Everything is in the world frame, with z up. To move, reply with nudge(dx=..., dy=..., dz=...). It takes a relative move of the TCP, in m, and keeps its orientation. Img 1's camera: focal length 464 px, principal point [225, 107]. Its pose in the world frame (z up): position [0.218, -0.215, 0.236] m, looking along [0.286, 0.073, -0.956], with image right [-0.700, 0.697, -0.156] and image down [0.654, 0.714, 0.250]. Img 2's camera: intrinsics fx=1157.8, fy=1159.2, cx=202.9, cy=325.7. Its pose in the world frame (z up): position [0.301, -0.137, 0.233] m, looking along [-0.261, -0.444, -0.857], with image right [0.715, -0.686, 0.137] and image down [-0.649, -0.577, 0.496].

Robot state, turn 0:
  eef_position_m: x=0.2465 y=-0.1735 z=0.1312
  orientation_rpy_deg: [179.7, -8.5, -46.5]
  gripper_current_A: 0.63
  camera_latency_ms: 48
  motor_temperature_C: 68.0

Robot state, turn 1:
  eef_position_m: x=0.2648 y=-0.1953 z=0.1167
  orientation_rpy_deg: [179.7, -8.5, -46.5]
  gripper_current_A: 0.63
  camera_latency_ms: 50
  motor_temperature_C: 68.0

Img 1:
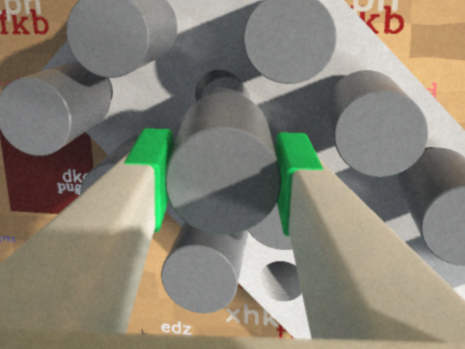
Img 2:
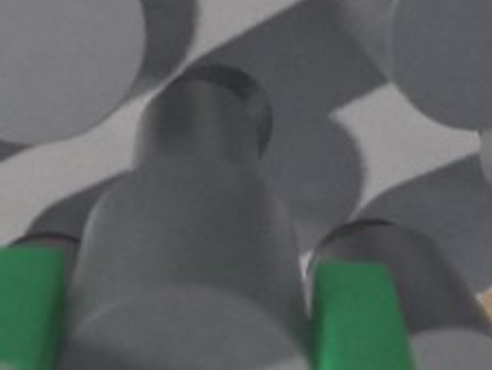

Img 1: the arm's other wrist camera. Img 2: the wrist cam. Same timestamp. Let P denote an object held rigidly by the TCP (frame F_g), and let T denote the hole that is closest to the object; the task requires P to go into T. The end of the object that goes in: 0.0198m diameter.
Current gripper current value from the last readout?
0.63 A
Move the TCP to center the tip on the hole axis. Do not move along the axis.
nudge(dx=0.0021, dy=-0.0032, dz=0.0000)
